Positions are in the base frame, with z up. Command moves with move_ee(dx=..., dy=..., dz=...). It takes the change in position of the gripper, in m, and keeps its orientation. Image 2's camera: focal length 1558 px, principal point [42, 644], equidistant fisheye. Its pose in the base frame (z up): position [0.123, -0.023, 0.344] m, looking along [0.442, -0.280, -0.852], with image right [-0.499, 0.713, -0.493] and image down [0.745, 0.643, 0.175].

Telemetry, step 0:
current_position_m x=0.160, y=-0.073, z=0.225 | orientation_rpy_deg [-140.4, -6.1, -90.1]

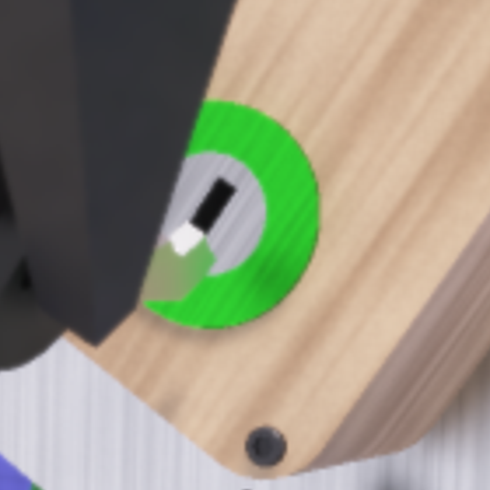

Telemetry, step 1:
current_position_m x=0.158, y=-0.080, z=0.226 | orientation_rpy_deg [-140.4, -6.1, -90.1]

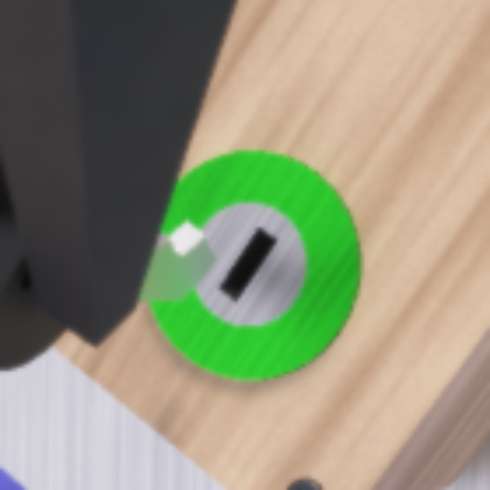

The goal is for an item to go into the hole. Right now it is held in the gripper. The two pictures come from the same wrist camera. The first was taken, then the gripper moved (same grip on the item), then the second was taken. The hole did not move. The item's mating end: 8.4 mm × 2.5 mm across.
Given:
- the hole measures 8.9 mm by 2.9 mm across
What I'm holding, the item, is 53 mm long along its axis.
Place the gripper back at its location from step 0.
move_ee(dx=0.002, dy=0.007, dz=-0.001)
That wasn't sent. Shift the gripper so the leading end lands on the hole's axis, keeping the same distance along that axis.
move_ee(dx=-0.001, dy=0.001, dz=0.000)
